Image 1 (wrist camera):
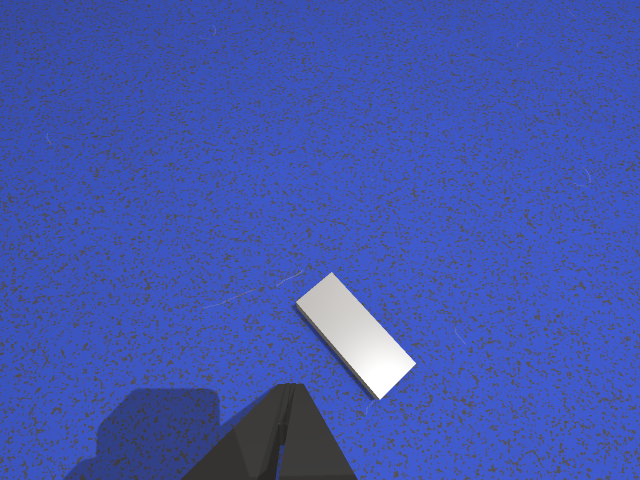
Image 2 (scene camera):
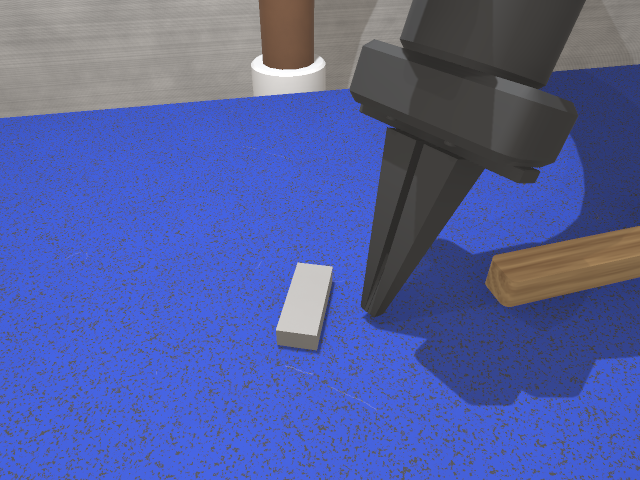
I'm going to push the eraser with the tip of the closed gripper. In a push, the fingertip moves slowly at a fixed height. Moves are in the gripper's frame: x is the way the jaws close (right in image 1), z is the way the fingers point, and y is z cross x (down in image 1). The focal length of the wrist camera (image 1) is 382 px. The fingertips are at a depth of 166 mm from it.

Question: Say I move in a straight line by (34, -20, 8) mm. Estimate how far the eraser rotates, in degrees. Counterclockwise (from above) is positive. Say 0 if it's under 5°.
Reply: 34

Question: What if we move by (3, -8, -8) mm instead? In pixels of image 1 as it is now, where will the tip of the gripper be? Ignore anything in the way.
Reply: (297, 378)
